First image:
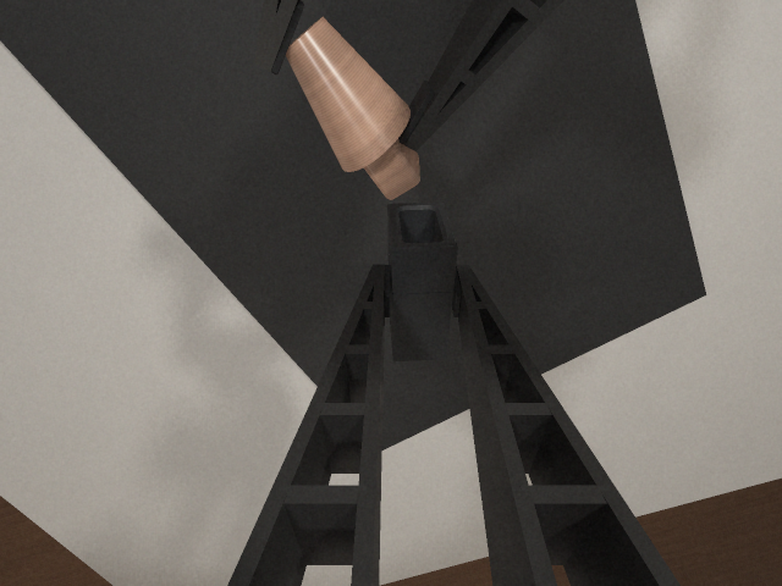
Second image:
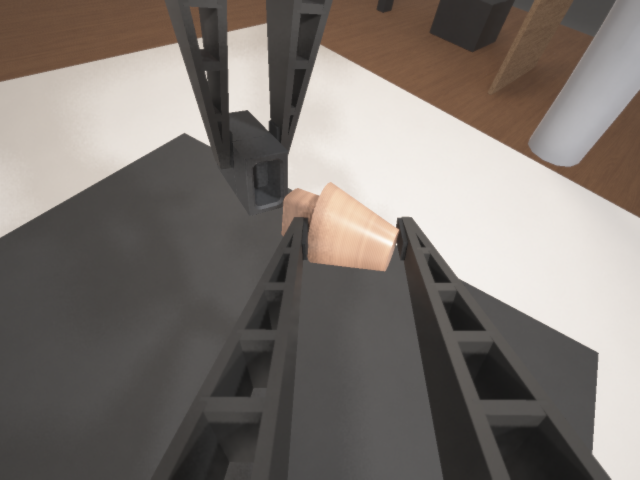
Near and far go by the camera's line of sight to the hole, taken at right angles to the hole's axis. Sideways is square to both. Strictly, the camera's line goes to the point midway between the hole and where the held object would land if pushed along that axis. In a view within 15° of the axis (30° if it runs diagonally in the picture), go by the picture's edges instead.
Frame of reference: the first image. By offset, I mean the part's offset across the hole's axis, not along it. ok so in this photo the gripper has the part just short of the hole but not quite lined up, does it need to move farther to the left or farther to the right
farther to the right
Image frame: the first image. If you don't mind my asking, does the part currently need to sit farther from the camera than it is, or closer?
closer
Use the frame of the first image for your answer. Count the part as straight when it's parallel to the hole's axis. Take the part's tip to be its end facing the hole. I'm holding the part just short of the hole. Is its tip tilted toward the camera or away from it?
Away from the camera.
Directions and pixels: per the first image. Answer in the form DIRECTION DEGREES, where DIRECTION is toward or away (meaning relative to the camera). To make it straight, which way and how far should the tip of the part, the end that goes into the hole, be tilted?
toward 3
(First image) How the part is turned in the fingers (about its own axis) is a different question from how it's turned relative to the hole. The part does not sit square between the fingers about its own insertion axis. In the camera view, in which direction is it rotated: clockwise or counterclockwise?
Clockwise
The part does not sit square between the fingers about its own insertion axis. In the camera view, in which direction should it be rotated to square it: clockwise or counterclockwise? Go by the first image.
Counterclockwise
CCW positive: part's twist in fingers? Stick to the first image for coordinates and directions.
-18°
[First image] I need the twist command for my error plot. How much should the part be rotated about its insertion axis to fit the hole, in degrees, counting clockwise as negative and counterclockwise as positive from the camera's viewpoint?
5°
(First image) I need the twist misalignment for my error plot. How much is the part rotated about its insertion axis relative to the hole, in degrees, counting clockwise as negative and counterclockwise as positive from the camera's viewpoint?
-5°
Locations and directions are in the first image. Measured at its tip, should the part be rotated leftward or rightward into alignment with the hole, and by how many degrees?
Leftward, 34°
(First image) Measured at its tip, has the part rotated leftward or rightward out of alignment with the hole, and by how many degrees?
Rightward, 34°
